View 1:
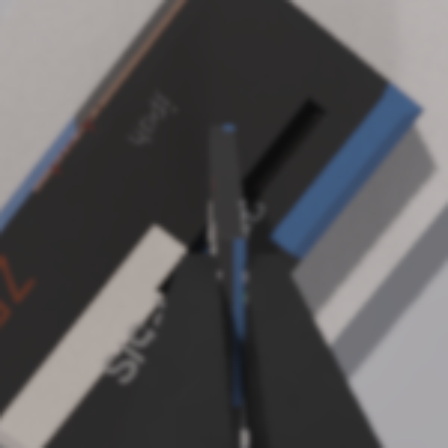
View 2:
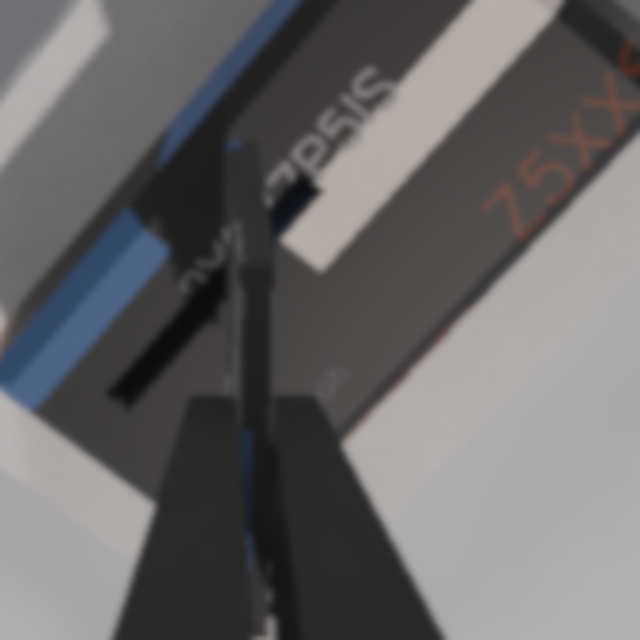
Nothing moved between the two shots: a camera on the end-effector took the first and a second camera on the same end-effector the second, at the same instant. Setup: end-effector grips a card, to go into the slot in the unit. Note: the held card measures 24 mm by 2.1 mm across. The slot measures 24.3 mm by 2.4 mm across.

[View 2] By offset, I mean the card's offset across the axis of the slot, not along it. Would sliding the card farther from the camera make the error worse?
No

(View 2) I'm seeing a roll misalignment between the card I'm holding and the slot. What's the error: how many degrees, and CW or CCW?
39° CCW

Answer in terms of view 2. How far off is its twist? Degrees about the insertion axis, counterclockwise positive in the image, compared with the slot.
+39

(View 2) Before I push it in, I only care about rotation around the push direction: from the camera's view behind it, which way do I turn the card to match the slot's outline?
Clockwise

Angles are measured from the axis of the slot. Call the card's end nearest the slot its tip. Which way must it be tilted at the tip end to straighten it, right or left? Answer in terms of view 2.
right

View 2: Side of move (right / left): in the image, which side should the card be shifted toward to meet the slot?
Left

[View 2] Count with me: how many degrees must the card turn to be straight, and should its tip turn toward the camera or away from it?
7 degrees, toward the camera.

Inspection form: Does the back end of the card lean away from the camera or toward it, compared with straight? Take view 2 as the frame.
The back end leans 7° toward the camera.

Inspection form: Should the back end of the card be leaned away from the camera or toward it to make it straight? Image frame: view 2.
The back end should be leaned 7° away from the camera.
